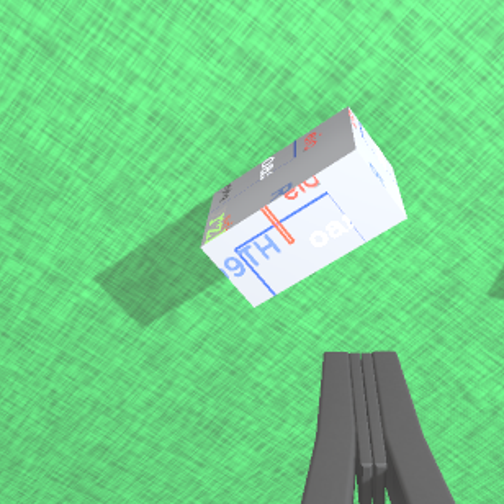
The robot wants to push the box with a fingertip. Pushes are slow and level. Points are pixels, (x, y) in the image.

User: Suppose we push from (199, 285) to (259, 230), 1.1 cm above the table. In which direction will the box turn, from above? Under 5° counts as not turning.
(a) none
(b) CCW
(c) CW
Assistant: a
